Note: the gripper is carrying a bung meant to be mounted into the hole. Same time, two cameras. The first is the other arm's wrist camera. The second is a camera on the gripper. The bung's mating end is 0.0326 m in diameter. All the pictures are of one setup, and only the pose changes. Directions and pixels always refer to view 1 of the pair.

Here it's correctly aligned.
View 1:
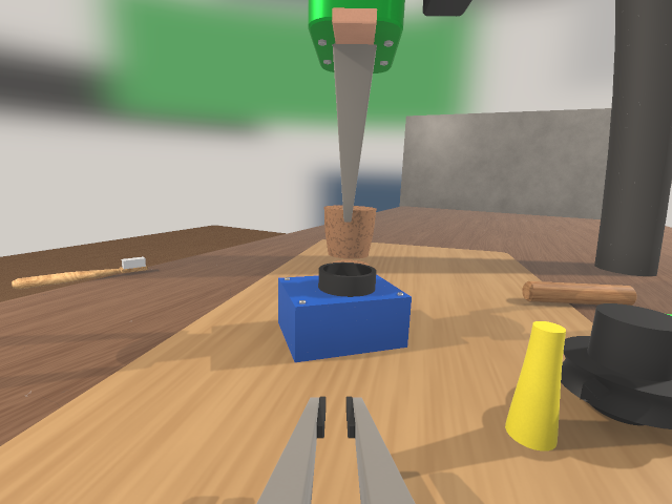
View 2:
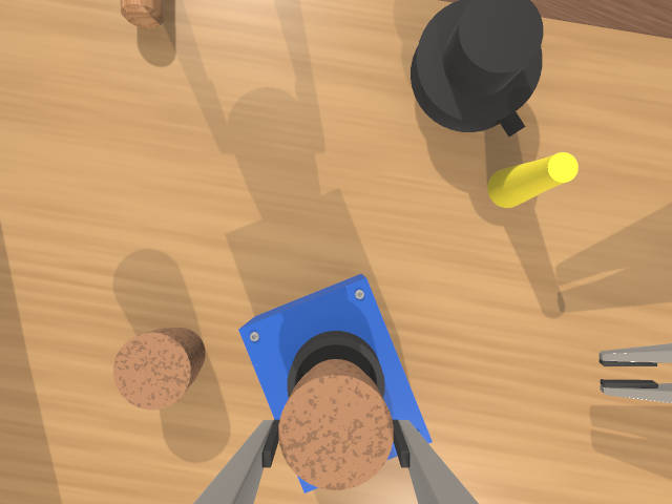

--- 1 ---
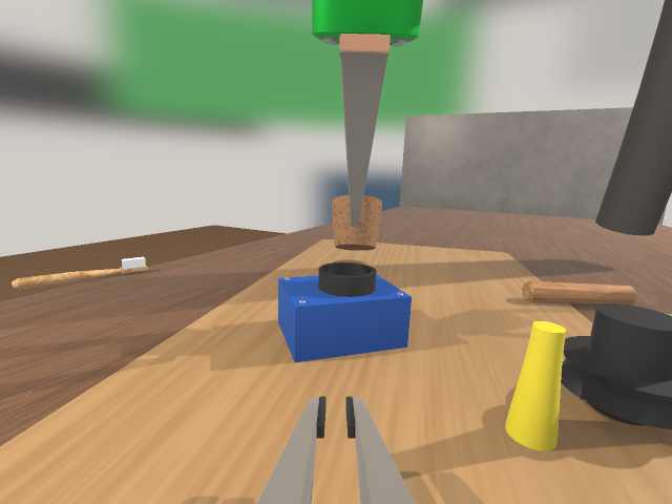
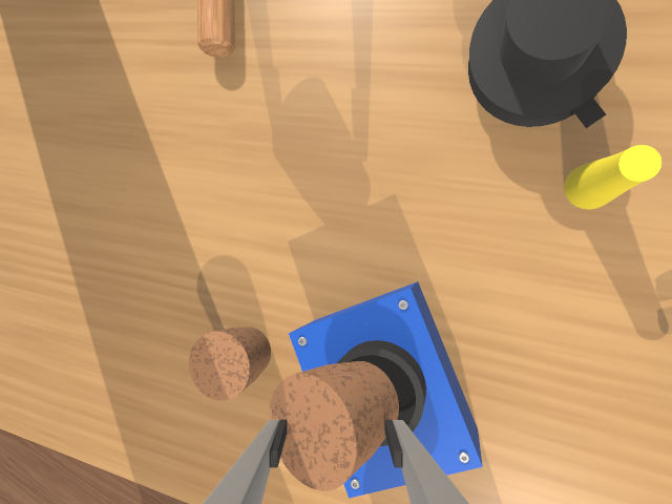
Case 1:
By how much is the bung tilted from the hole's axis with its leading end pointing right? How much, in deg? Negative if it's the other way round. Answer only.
0.4
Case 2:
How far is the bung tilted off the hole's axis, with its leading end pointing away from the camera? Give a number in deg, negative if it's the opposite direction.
-20.4
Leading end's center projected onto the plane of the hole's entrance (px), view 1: (354, 269)

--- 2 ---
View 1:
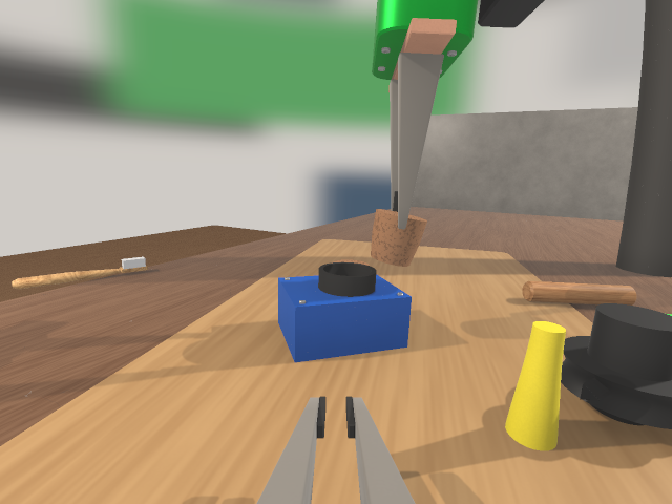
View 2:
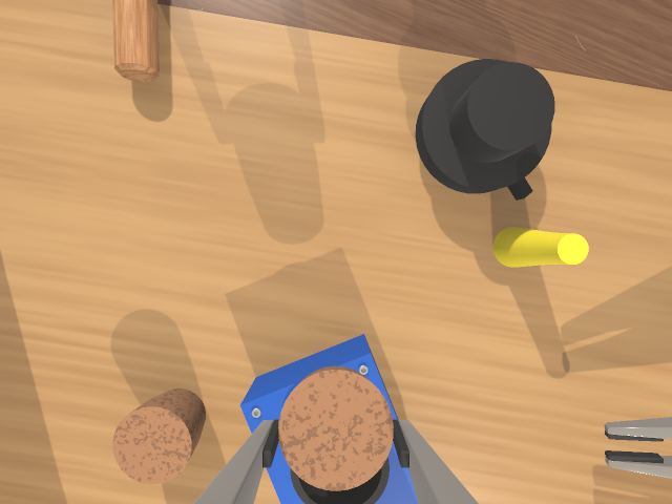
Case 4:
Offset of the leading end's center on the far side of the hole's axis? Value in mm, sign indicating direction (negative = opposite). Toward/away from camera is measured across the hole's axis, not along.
3.2
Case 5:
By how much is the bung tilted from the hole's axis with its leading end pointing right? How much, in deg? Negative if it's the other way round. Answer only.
-10.0
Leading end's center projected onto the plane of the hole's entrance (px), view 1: (389, 270)
